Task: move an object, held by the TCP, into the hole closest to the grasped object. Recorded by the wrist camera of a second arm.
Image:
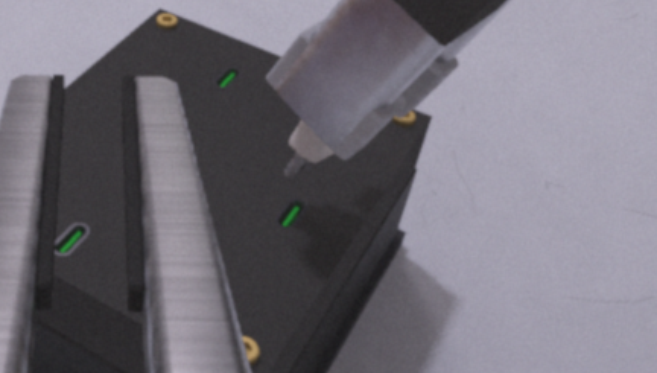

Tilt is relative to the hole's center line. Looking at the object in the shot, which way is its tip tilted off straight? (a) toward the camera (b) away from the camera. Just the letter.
a
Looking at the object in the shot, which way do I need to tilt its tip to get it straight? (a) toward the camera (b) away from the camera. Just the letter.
b
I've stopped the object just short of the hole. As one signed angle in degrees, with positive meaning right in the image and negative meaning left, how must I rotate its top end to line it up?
-17.0°
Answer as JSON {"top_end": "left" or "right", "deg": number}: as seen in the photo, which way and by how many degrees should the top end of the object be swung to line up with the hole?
{"top_end": "left", "deg": 17.0}
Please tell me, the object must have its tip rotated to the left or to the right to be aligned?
To the right.
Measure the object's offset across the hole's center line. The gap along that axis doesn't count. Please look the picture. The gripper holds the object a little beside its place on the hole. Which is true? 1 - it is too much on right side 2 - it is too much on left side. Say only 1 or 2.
2
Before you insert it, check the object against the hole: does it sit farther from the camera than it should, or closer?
Farther
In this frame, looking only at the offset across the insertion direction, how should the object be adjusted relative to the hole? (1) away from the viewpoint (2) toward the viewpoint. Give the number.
2
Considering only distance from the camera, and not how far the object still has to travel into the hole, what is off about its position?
It is too far from the camera
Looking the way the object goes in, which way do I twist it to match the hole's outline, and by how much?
Counterclockwise, 11.2°
